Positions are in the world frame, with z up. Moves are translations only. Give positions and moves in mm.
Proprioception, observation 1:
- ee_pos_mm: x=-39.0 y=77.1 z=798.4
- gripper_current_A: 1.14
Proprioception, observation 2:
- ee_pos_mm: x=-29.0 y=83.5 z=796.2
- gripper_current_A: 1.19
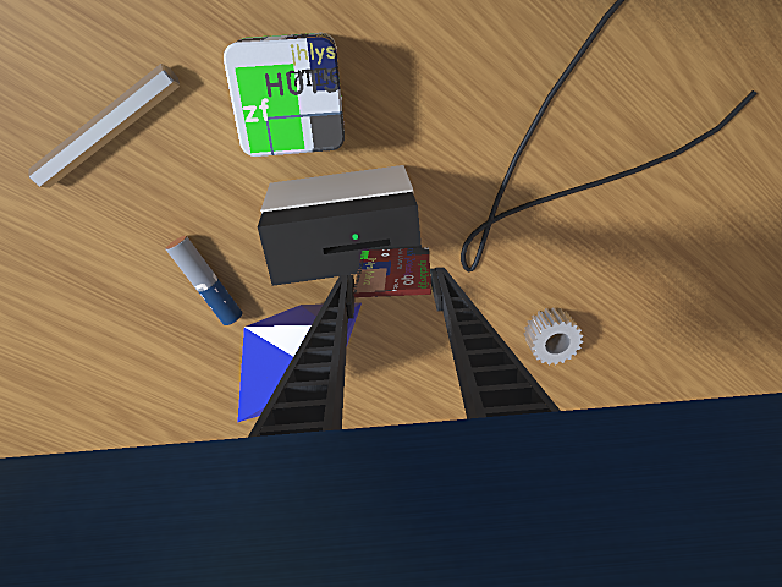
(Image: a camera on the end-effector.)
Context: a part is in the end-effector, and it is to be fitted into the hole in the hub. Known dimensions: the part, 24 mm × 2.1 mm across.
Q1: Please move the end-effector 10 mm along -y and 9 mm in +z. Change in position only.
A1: x=0.0 y=-10.0 z=9.0
